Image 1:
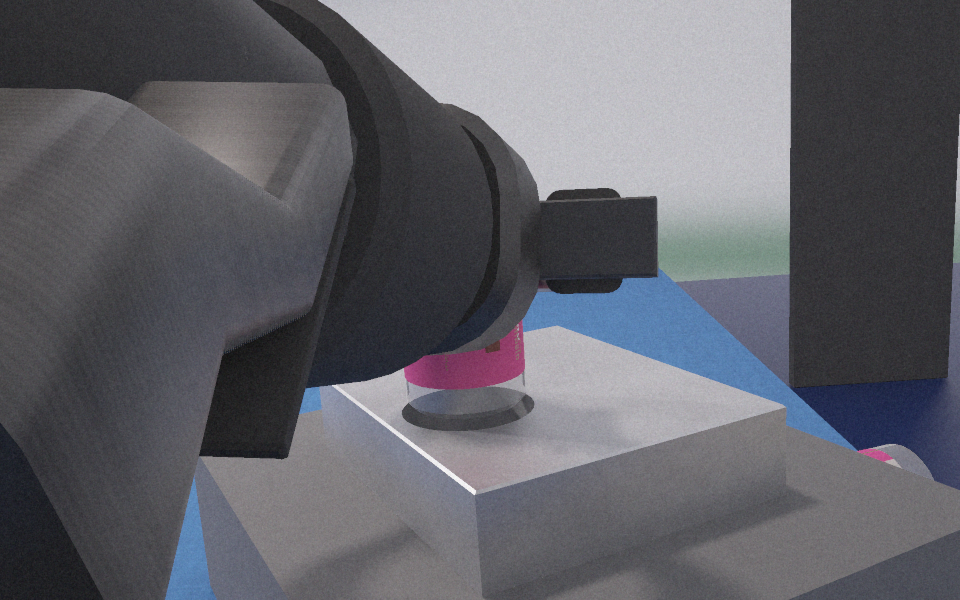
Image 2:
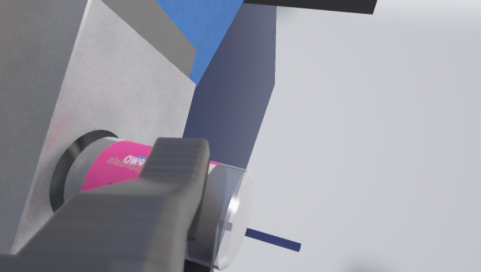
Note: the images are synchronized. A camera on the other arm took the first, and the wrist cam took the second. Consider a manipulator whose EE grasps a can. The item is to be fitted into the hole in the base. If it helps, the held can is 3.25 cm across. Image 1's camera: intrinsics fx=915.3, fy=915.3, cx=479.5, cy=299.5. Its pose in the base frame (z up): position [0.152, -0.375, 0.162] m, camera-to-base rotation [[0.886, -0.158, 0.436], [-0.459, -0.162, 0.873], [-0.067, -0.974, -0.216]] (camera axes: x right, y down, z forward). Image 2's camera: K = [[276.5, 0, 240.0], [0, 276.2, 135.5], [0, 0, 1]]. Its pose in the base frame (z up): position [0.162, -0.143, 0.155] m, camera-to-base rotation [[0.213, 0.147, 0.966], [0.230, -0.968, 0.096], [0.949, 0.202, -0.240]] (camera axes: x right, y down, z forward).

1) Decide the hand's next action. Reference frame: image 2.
It's lined up and straight, so push it straight in.
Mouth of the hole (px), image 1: (468, 407)
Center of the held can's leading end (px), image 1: (467, 400)
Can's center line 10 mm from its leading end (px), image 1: (464, 365)
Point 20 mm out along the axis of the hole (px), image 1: (462, 336)
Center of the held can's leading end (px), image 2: (97, 177)
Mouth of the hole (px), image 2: (93, 176)
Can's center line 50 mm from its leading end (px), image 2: (220, 213)
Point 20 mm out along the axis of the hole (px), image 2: (139, 189)
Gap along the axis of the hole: 1.9 mm
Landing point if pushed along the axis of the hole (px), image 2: (93, 176)
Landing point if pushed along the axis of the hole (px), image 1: (467, 407)
